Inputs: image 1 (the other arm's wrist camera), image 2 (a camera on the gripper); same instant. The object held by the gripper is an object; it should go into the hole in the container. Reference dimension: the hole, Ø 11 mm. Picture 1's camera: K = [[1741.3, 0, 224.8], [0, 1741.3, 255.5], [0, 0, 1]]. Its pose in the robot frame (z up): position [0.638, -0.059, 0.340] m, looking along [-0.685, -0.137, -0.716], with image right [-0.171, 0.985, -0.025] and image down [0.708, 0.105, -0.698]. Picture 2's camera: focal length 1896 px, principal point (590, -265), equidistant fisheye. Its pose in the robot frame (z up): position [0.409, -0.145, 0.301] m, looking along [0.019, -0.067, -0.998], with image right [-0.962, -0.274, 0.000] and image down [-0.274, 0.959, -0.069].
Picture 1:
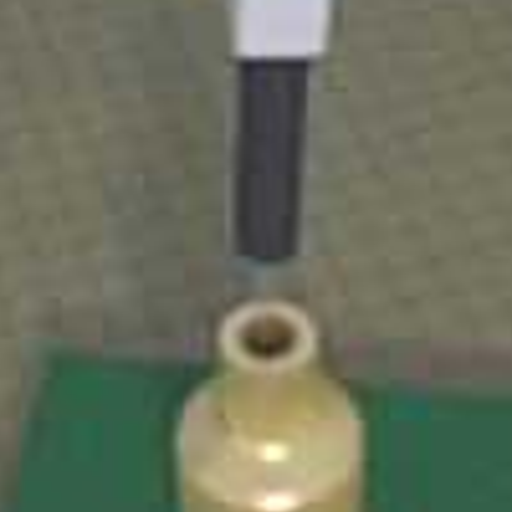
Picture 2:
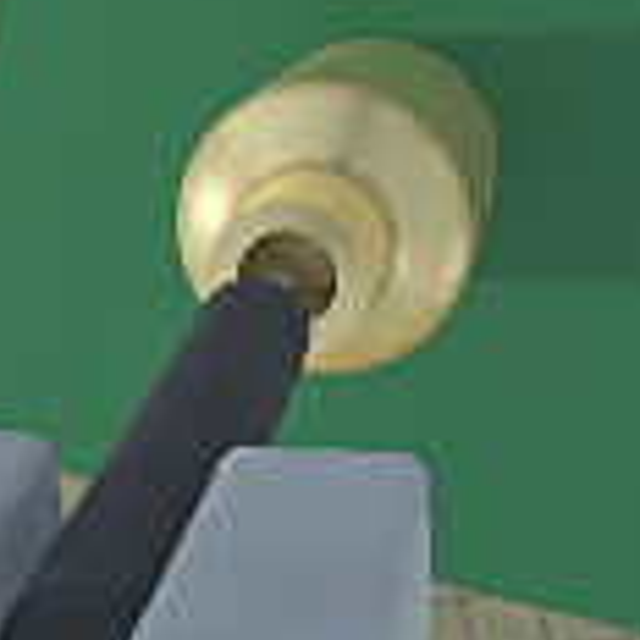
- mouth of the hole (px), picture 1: (268, 337)
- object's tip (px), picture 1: (263, 321)
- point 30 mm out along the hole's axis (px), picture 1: (267, 220)
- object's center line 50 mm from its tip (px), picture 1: (272, 106)
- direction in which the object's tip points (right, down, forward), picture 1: [-0.01, 0.72, 0.69]
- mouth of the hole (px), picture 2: (287, 279)
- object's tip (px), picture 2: (280, 280)
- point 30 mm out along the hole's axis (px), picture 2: (236, 347)
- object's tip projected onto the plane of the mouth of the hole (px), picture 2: (286, 271)
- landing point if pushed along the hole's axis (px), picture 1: (263, 337)
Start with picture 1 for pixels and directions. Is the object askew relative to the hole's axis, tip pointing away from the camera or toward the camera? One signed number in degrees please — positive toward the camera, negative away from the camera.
+2
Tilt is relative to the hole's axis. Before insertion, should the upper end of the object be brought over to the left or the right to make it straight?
left
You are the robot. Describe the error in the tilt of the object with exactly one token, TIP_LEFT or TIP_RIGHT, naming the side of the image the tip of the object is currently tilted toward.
TIP_LEFT
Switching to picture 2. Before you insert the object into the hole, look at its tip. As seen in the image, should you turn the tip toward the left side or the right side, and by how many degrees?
The right side, 2 degrees
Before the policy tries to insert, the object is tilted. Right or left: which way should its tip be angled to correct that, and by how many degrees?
Right, 2 degrees
